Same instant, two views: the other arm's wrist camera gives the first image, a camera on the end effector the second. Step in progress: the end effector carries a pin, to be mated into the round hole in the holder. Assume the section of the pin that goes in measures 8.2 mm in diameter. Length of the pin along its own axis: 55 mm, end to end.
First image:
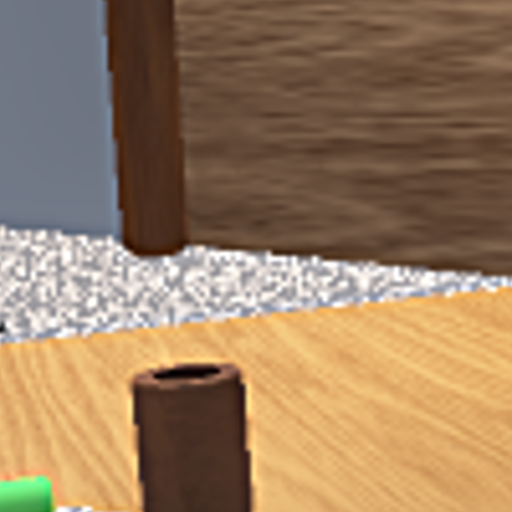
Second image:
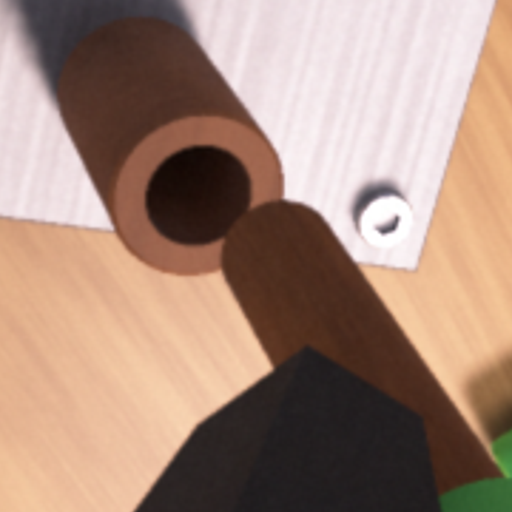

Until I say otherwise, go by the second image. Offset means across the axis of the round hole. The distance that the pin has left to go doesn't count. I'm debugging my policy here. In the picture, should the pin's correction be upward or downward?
Downward
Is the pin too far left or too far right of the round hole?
right
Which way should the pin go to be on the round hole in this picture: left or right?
left
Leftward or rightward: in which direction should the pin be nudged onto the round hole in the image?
Leftward
